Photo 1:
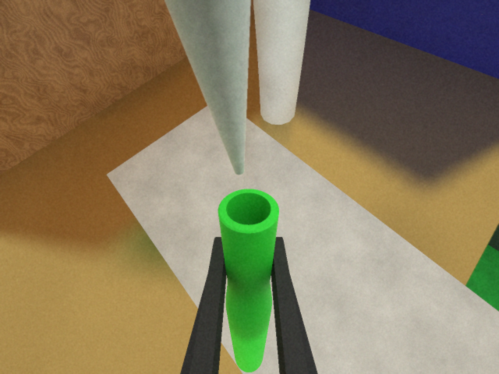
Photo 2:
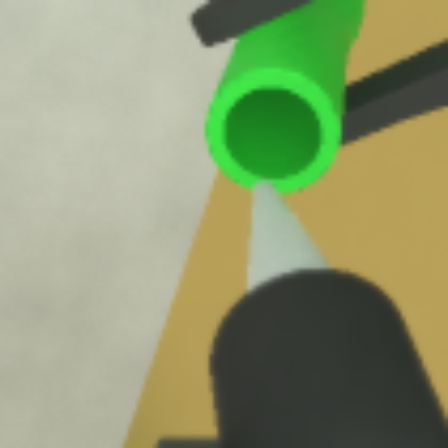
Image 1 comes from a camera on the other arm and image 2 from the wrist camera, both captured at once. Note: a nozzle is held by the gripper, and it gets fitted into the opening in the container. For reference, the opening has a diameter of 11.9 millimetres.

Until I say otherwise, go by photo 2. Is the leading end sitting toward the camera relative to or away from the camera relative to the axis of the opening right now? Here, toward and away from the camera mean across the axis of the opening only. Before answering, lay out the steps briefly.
Photo 2: leading end at (264, 189), opening at (272, 134)
Photo 1: leading end at (239, 171), opening at (248, 207)
Let g be the gap along the axis, d the offset away from photo 2's camera, and s the offset to the right in photo 2
s ≈ 0.5 mm
In photo 2 it looks 6.3 mm out along the axis: 0.37 g + 0.93 d = 6.3
In photo 1 it looks 8.6 mm out along the axis: 0.7 g + 0.46 d - 0.55 s = 8.6
Solving: g = 11.1 mm, d = 2.3 mm
Answer: Away
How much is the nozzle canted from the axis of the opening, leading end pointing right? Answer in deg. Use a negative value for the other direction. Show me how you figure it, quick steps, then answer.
Leading end at (264, 189)
30 mm back along its center line: (301, 325)
If it were straight, that would be at (232, 328)
The difference has a component of 66.8 px right
At about 11.38 px/mm, that's 66.8 / 11.38 = 5.9 mm
Its back end leans asin(5.9 / 30) = 11° that way, so its leading end points left
Answer: -11
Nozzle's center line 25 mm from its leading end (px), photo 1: (218, 50)
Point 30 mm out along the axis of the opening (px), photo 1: (248, 85)
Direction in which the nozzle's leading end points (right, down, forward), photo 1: [0.09, 0.64, 0.77]
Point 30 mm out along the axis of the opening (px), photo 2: (245, 247)
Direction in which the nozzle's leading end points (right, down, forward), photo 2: [-0.20, -0.38, 0.90]
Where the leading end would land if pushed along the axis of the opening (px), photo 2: (272, 152)
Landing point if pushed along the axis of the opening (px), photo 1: (240, 204)
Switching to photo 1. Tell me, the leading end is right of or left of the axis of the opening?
Left
